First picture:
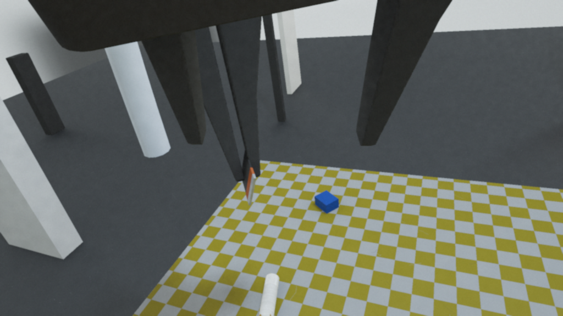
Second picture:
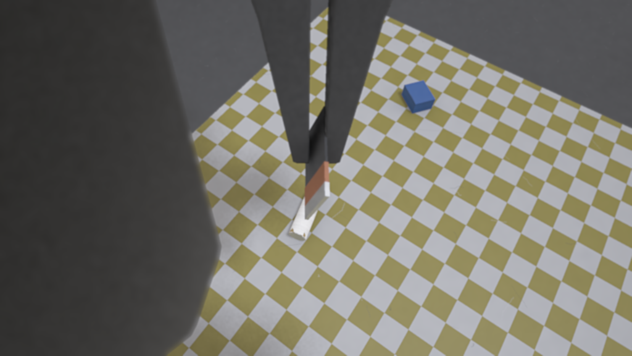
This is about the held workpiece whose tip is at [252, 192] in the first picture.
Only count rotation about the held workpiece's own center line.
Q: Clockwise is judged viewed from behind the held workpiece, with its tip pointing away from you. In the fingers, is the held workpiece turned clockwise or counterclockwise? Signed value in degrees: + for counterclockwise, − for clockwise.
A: 18
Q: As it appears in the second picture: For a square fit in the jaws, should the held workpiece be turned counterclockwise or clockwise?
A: counterclockwise
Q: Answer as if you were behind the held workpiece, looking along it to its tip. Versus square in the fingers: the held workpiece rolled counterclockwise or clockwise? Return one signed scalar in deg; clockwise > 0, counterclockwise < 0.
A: -18
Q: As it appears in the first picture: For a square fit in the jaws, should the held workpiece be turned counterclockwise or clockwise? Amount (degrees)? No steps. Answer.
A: counterclockwise, 18°
